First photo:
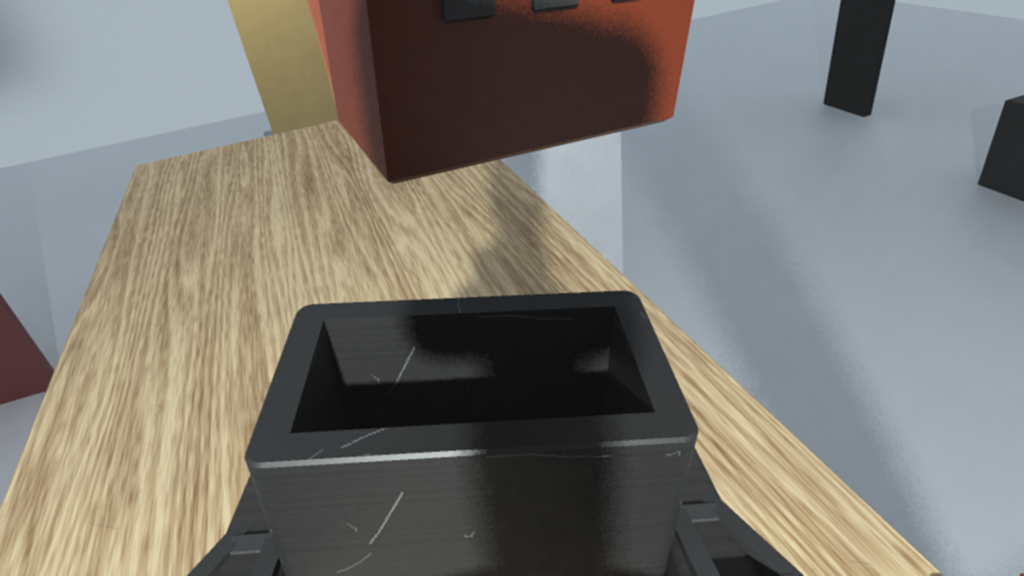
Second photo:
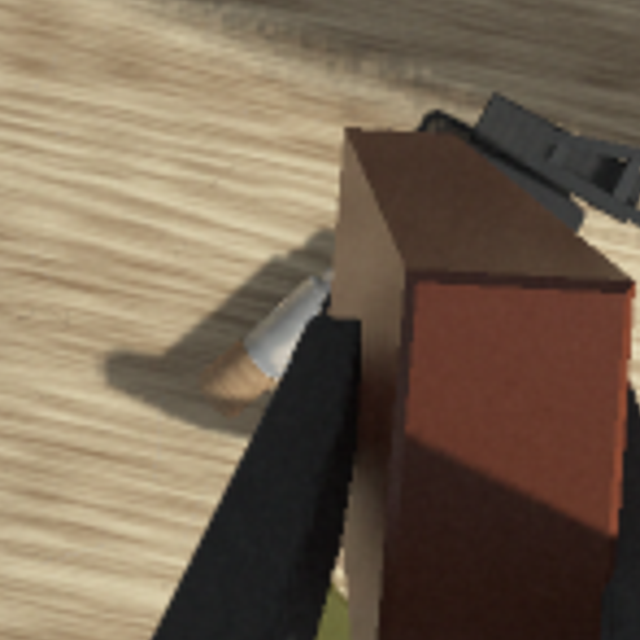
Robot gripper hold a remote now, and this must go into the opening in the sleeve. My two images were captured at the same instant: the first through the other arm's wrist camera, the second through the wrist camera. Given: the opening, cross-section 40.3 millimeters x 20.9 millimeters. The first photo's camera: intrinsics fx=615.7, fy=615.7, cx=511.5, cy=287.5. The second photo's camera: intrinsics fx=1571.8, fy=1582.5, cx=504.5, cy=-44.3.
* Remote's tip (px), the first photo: [508, 125]
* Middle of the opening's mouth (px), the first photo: [473, 361]
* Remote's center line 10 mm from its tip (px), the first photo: [509, 39]
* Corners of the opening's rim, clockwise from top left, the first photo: [323, 319], [614, 306], [655, 412], [290, 433]
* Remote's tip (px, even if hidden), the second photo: [390, 250]
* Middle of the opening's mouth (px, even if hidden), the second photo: [446, 297]
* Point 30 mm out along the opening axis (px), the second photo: [451, 329]
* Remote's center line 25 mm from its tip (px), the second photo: [401, 278]
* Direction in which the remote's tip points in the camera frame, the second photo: [-0.14, 0.03, 0.99]
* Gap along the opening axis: 25.3 mm
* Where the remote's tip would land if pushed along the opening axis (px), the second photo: [391, 230]
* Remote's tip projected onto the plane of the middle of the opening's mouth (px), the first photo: [508, 298]
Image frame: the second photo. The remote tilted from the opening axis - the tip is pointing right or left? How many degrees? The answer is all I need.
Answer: 4° left
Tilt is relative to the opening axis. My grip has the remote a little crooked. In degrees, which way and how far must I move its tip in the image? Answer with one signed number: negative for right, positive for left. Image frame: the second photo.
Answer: -4°
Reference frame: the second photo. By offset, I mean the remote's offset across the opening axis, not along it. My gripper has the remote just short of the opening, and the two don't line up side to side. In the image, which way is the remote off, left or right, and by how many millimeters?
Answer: Left, 9.4 mm
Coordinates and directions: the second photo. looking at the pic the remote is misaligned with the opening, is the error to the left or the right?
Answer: to the left
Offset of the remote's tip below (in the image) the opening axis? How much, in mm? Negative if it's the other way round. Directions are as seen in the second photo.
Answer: -11.3
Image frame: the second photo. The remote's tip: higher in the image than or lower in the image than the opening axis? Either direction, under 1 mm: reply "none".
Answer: Higher
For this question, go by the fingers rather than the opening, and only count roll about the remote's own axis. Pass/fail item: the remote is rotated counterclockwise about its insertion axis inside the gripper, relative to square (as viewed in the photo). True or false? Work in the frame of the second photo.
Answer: False
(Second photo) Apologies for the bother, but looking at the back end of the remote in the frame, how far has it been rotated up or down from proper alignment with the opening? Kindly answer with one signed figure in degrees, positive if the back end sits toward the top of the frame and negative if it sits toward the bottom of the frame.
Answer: -2°
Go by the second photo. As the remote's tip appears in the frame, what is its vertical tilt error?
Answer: Tip tilted up
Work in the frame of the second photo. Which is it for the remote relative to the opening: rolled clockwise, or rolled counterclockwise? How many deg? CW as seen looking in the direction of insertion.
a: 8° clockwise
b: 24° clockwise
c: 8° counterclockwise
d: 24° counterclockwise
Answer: d
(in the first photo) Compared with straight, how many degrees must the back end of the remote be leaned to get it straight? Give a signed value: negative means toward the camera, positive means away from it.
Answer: +4°
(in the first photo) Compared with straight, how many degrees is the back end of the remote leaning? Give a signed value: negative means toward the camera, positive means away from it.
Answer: -4°
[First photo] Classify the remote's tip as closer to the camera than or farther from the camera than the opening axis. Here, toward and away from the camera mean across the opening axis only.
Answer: Farther
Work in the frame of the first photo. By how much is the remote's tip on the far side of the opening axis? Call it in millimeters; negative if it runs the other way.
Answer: 13.8
